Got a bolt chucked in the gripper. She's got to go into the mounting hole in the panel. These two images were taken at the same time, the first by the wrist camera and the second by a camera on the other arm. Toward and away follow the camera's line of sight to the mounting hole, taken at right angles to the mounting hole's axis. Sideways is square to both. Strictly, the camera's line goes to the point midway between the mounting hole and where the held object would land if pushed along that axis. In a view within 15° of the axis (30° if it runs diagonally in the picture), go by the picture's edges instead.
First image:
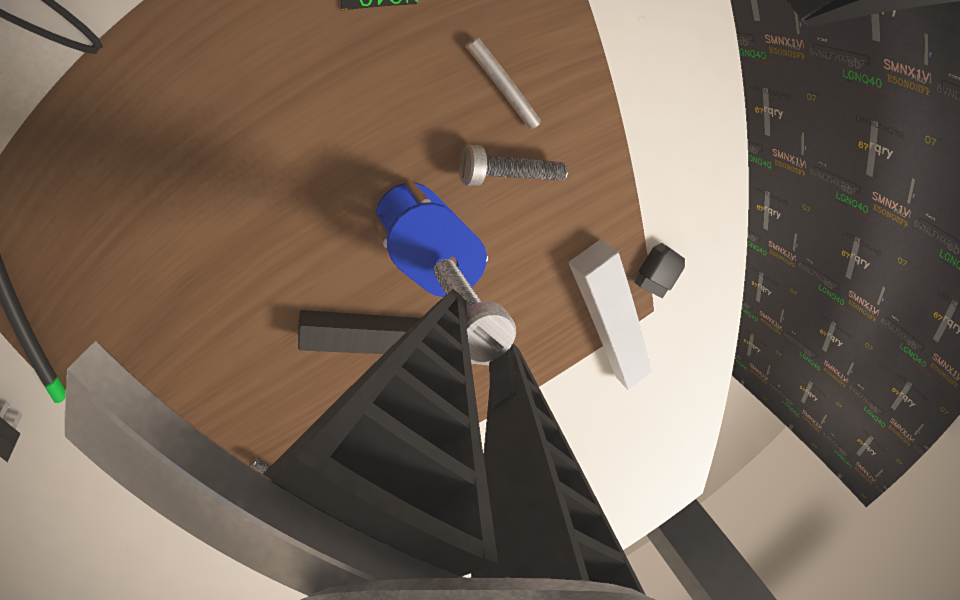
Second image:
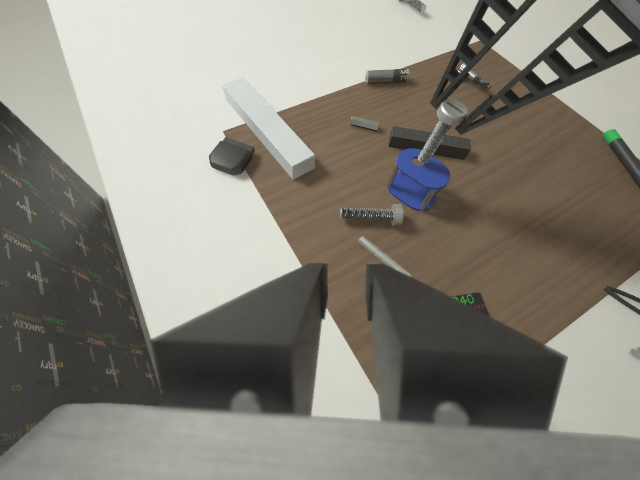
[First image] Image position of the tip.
(444, 269)
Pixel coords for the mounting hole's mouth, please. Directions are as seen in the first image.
(446, 267)
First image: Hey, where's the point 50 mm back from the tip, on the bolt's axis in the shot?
(485, 333)
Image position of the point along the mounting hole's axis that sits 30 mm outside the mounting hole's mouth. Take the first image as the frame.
(470, 303)
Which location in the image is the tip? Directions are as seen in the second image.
(423, 158)
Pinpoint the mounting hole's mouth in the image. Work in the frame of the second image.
(418, 161)
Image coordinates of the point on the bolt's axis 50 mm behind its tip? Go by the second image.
(452, 111)
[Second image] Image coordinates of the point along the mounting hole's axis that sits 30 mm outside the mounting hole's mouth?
(431, 134)
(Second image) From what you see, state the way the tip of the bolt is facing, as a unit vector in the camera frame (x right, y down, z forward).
[-0.09, 0.41, 0.91]
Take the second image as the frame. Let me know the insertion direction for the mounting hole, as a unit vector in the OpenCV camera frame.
[-0.04, 0.45, 0.89]
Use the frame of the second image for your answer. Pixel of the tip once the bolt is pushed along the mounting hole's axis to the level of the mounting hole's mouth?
(421, 162)
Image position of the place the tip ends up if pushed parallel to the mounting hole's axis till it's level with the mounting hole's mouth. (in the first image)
(441, 264)
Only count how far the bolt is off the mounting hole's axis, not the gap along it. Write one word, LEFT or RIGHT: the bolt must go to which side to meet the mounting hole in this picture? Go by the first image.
RIGHT
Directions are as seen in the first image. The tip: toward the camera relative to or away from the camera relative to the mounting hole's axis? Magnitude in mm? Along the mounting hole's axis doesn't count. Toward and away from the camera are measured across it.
Toward, 2.7 mm
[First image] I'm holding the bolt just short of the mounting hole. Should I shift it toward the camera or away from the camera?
I should shift it away from the camera.
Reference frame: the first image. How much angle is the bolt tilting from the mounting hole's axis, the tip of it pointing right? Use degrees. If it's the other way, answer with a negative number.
1
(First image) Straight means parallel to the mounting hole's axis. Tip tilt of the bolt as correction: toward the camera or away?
As correction, the tip should be tilted 4° toward the camera.
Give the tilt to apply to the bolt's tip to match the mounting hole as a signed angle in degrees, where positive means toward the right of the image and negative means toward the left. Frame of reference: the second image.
+4°
